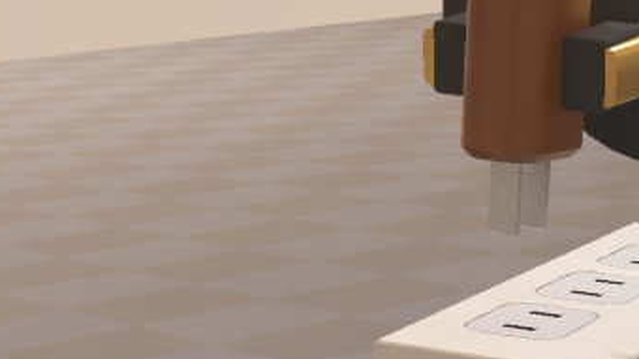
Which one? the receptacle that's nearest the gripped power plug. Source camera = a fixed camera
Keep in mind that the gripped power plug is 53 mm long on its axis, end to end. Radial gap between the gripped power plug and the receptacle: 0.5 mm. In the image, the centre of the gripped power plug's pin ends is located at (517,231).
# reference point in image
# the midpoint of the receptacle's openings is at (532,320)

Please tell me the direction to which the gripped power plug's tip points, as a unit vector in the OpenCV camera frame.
[-0.08, 0.97, 0.21]

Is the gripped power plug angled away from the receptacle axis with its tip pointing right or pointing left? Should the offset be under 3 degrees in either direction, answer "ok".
ok

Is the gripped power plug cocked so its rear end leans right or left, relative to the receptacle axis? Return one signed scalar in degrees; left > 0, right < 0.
-2

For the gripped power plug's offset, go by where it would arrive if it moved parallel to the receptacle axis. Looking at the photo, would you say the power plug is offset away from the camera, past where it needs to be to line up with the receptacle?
No

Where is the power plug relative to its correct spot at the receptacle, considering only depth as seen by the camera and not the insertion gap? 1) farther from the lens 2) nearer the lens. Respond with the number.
2

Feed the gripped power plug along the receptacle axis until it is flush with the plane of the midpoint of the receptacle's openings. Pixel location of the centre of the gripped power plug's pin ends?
(515,323)

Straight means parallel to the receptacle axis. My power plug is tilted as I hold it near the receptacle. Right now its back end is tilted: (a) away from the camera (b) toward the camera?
a

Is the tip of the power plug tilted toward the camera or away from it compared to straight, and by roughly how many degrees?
Toward the camera, 4°

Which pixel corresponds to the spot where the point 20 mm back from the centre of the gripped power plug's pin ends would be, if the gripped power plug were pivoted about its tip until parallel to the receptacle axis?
(519,134)

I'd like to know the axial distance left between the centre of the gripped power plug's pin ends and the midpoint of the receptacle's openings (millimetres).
19.3

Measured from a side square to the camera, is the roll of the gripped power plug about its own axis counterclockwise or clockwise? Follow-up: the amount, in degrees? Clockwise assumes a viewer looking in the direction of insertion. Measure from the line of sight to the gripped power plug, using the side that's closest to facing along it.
26 degrees clockwise

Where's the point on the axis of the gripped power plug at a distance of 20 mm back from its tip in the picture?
(522,133)

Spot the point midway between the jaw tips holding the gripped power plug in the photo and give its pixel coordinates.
(518,67)

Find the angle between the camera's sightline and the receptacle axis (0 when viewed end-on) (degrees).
76

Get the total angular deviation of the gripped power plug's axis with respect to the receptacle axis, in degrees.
4
